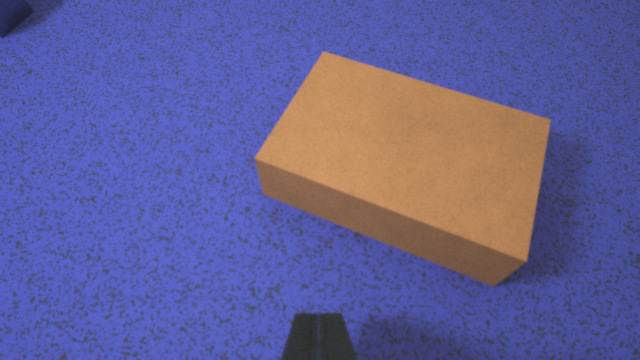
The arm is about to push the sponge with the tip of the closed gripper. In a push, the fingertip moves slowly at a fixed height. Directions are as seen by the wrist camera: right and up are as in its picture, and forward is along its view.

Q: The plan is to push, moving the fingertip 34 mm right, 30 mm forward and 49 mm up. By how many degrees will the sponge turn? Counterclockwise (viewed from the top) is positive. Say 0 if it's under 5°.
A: 13

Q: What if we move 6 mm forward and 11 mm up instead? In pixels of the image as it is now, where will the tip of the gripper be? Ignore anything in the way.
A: (318, 303)

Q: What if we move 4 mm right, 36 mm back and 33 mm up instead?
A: (334, 262)
